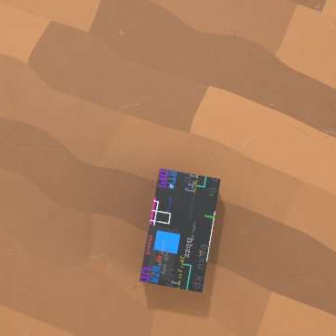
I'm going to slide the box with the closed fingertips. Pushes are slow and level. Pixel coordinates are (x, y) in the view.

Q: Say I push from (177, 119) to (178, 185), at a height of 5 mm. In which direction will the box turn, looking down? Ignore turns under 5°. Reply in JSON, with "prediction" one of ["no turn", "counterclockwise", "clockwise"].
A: {"prediction": "no turn"}
